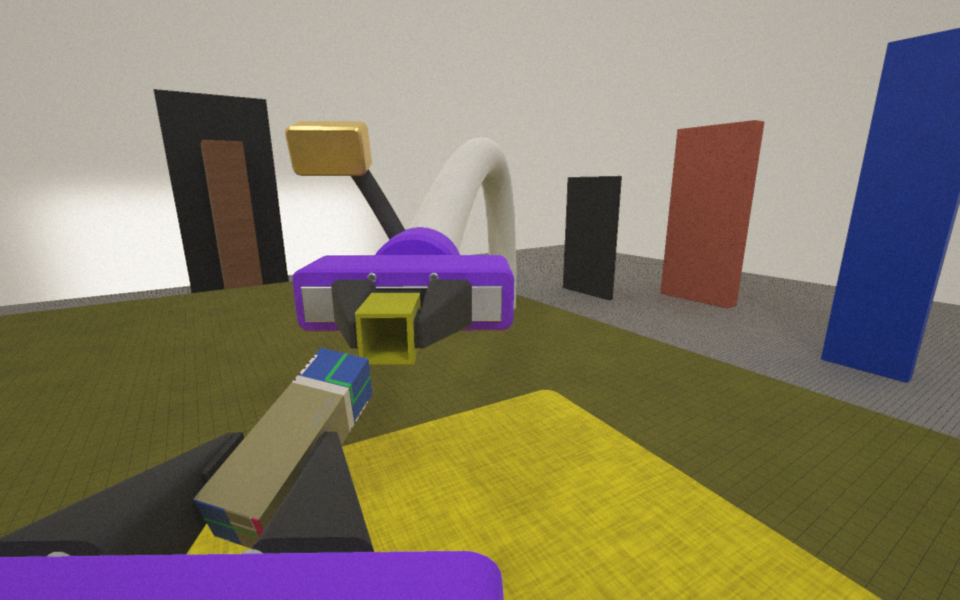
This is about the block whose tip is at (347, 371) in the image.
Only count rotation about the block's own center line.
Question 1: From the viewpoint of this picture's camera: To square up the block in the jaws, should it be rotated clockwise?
No

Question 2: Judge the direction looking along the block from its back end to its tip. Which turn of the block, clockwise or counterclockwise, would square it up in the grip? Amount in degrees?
Counterclockwise, 4°
